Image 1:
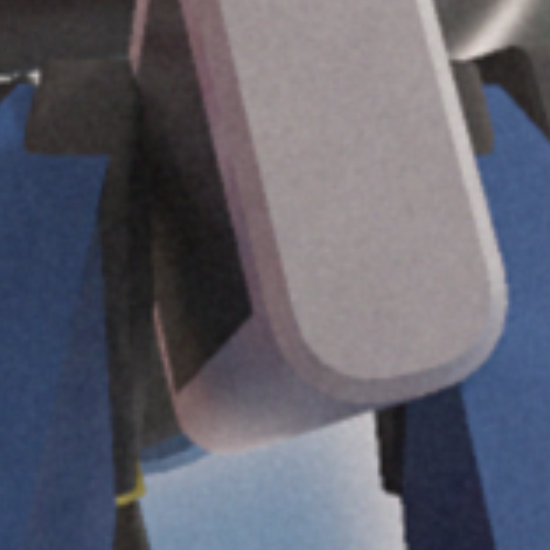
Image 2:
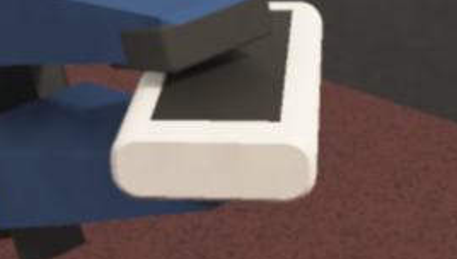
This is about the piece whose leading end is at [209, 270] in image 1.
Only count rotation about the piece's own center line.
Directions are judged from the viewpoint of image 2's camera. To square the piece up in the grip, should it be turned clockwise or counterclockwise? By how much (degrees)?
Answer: Counterclockwise, 13°
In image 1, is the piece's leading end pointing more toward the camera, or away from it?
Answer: Away
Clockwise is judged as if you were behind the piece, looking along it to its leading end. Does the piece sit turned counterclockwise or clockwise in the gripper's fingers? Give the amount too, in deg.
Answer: Counterclockwise, 13°
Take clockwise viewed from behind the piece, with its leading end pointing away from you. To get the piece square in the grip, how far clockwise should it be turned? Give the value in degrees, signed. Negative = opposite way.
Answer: 13
